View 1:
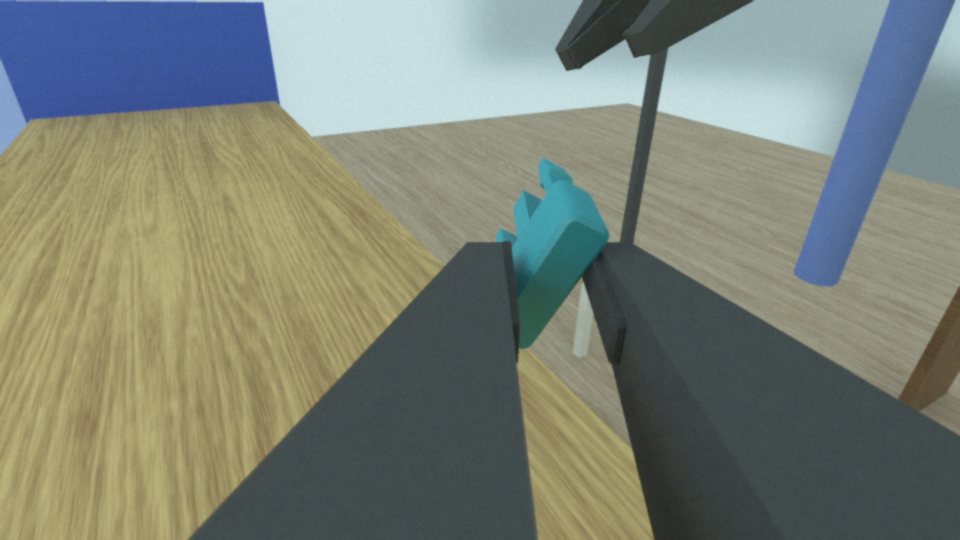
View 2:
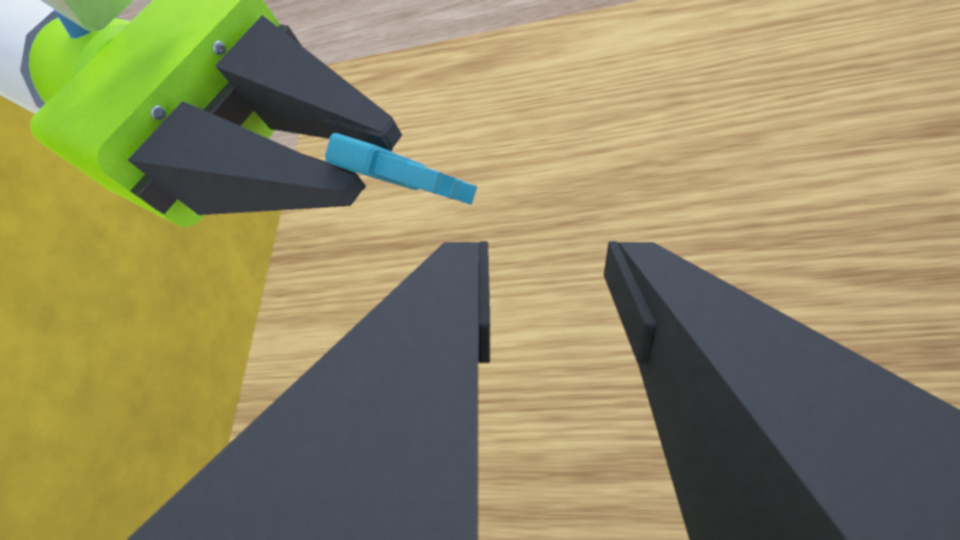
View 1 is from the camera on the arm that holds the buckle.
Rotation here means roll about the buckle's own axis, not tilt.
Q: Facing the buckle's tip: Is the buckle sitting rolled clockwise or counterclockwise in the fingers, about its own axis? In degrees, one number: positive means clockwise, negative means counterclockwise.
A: -28
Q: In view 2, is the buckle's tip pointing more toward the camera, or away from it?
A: toward
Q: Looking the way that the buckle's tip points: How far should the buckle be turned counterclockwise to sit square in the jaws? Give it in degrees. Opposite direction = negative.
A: 28
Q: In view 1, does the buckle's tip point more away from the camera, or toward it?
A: away
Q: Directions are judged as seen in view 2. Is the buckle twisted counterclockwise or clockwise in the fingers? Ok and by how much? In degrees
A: counterclockwise, 28 degrees
